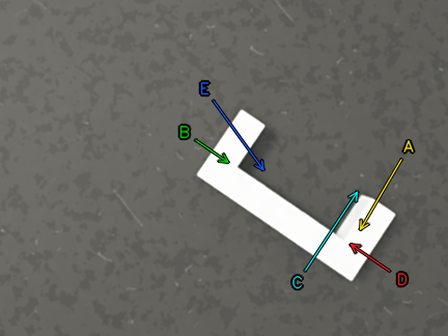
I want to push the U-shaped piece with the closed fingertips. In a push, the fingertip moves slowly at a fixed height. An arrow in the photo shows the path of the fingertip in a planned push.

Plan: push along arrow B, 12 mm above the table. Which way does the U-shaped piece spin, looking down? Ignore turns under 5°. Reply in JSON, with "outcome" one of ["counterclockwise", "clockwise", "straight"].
{"outcome": "straight"}
